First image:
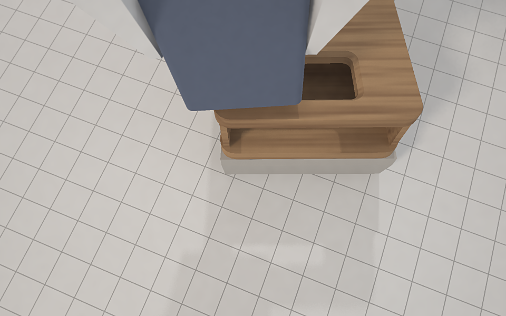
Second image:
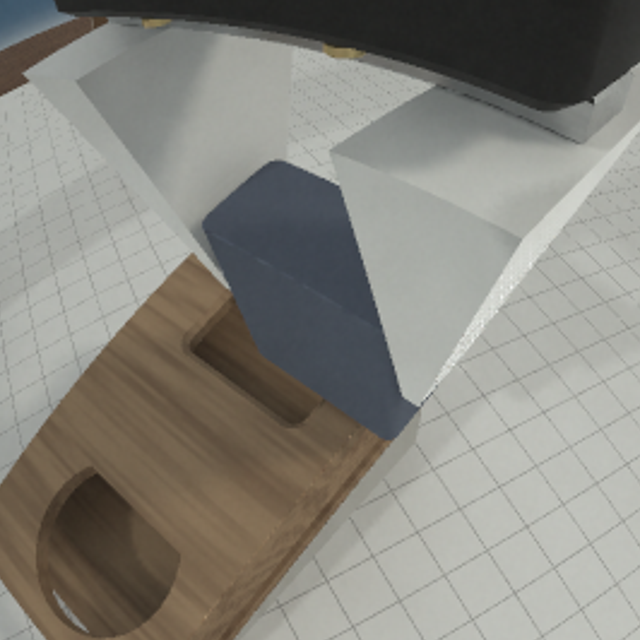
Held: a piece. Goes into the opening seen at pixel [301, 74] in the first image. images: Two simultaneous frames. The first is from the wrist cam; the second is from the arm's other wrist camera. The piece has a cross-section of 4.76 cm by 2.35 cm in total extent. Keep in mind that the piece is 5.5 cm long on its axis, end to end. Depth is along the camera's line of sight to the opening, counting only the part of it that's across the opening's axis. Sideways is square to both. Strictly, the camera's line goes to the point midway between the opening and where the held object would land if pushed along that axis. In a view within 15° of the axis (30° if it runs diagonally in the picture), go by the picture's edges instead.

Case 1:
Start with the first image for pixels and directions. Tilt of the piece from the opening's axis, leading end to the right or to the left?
right

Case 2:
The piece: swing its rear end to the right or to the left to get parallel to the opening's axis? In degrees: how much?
right, 3.5°
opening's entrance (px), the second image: [261, 350]
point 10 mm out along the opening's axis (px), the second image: [252, 333]
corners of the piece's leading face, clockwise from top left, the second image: [307, 295], [441, 379], [390, 443], [256, 350]
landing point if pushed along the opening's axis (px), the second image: [348, 371]
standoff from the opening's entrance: 5 mm
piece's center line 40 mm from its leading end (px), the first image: [229, 6]

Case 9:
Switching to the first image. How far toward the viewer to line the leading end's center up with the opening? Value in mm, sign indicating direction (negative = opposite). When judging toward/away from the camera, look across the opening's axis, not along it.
-11

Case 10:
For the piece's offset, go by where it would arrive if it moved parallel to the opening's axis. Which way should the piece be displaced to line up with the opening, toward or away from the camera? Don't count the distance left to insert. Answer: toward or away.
away
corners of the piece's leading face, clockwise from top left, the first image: [190, 67], [297, 60], [301, 104], [186, 111]

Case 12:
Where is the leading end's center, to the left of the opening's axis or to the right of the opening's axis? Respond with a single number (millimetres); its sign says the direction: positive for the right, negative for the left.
-25

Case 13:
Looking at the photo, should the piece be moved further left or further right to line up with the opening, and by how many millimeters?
Further right, 25 mm

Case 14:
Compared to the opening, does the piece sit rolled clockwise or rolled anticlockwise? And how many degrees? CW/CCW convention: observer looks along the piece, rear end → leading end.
anticlockwise, 1.0°
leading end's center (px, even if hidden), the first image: [243, 85]

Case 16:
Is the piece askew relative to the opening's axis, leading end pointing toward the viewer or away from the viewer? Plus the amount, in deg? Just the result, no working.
away, 2.1°
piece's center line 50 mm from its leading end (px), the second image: [327, 247]
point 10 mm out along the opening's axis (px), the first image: [304, 58]
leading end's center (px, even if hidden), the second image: [346, 363]
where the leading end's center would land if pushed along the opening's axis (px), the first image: [243, 92]

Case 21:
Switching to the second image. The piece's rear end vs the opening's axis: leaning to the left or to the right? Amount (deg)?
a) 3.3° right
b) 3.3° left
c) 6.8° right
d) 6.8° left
a

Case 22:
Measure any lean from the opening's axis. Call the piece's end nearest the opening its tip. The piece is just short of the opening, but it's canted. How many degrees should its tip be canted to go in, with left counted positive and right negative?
-3.3°
